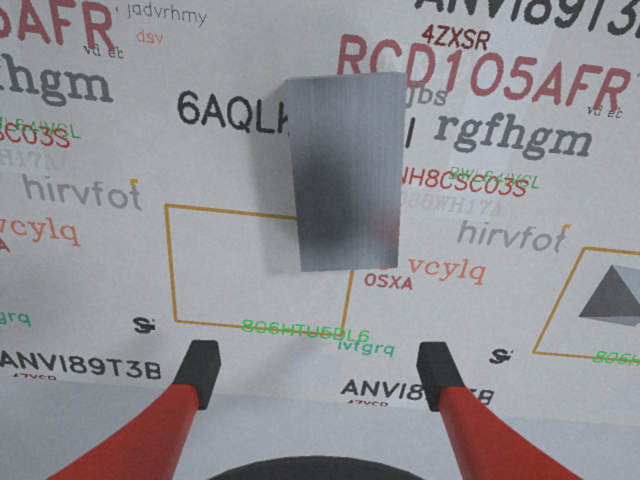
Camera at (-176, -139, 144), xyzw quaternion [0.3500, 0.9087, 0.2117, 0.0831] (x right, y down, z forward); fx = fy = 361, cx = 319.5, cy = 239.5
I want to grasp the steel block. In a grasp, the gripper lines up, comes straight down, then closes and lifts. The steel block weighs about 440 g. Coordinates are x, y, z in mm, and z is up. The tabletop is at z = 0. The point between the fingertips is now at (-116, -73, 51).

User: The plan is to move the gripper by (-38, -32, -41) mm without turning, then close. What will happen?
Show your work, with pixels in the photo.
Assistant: Open fingertips: (248, 176) and (423, 177)
Their height above the table: 10 mm
Way in: clear.
The fingers overlap it by 12 mm from their tips.
Width at the pads: 38 mm
Once gripped, the pads press on it head-on.
Weight: about 440 g
Center of mass: (345, 176), 1 mm horizontally from the middle of where it's gripped
The pads can hold that.
Answer: It's held firmly, and lifts cleanly.
